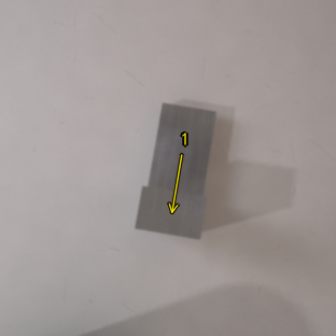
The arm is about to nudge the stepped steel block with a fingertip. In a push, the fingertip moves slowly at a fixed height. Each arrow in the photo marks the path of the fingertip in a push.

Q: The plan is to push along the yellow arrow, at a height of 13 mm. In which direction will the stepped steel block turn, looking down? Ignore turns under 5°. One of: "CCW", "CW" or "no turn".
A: no turn
